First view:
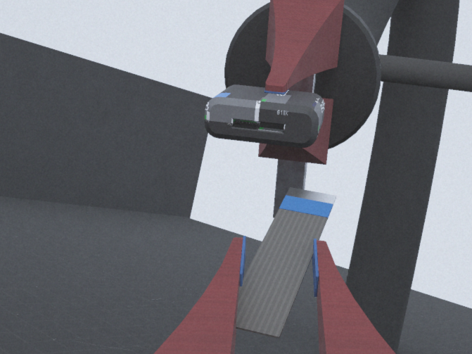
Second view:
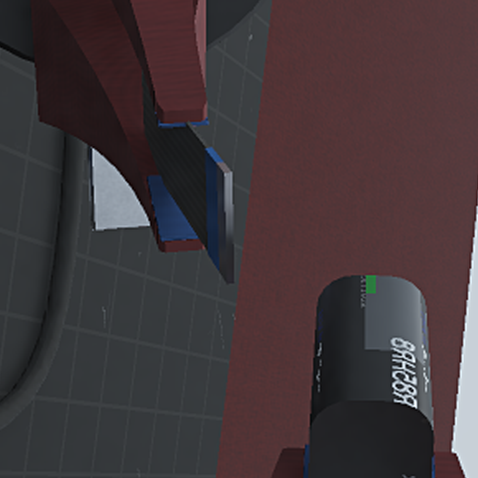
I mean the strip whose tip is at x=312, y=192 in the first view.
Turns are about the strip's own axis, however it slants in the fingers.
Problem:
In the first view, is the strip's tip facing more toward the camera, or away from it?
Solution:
away

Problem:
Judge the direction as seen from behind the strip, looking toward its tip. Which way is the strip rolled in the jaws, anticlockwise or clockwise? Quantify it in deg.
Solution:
anticlockwise, 1.6°
